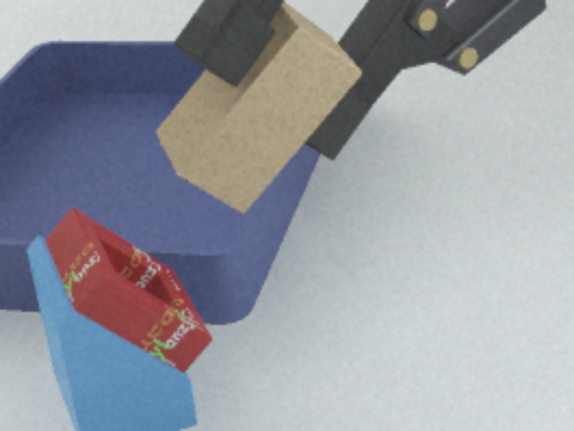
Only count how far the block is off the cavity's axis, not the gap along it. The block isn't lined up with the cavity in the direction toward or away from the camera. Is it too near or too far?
Too near

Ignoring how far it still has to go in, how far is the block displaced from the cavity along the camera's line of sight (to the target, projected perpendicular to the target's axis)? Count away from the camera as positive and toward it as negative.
-4.2 mm

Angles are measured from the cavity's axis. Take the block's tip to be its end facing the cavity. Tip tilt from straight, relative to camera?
6° away from the camera.

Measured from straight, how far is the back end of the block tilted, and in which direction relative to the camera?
6°, toward the camera

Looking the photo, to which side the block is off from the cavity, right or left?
Left

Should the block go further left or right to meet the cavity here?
right

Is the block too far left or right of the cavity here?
left
